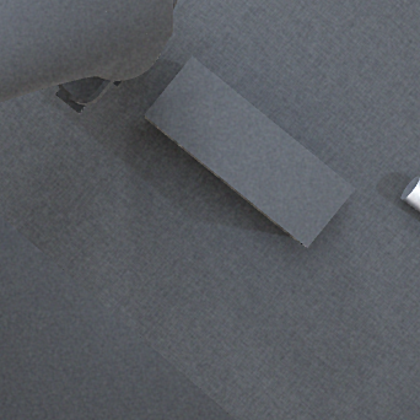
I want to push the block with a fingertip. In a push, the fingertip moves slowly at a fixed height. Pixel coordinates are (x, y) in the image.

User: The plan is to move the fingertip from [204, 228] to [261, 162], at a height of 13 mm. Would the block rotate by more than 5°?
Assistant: Yes
